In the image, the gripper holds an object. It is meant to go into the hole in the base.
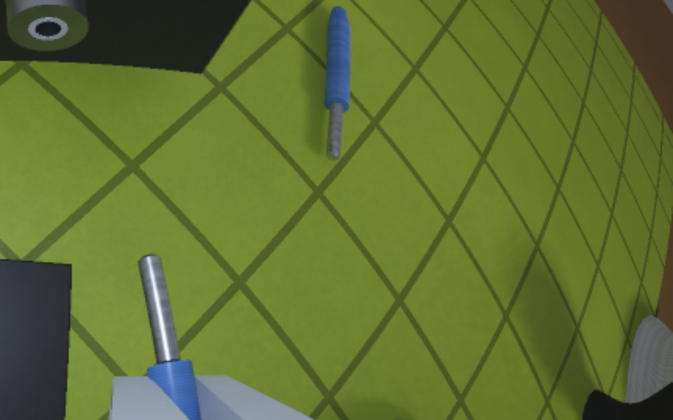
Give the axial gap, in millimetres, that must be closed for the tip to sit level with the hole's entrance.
35.5 mm
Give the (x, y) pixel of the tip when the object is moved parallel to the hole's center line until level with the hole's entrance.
(128, 70)
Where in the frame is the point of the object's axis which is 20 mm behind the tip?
(171, 377)
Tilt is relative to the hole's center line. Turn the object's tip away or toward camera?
toward
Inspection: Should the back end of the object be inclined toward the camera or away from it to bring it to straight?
The back end should be inclined 4° away from the camera.
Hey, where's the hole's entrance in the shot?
(48, 28)
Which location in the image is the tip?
(148, 256)
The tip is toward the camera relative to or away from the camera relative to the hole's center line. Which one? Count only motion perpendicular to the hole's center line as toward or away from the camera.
away
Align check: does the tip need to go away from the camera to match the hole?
no
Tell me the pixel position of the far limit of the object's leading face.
(148, 259)
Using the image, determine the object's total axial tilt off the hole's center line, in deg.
9°
